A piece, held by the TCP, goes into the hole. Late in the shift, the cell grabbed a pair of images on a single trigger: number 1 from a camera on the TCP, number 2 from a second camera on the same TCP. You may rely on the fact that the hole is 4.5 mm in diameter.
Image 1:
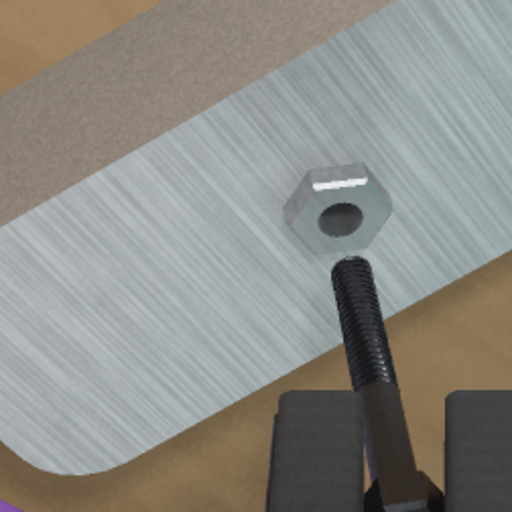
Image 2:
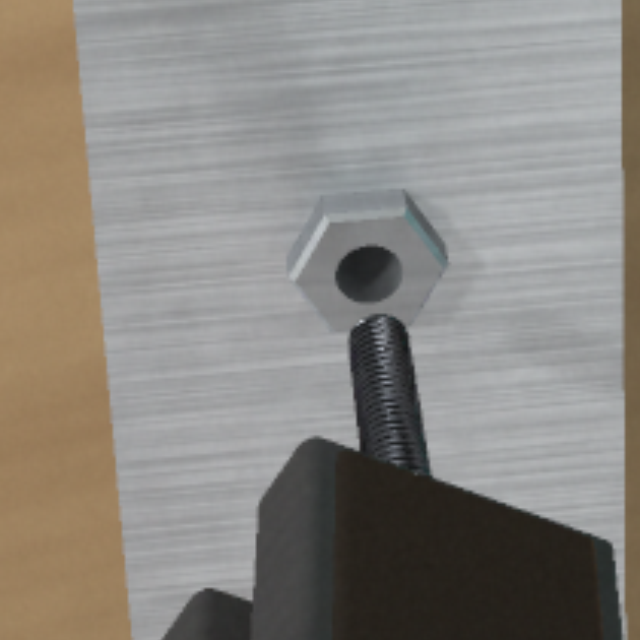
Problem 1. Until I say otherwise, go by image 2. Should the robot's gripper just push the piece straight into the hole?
Yes. It's lined up and straight, so push it straight in.
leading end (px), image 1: (350, 270)
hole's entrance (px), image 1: (340, 220)
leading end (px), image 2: (378, 338)
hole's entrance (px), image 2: (369, 274)
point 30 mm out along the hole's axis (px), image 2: (417, 616)
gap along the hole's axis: 6.6 mm
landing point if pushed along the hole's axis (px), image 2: (369, 275)
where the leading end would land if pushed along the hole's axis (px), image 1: (340, 220)
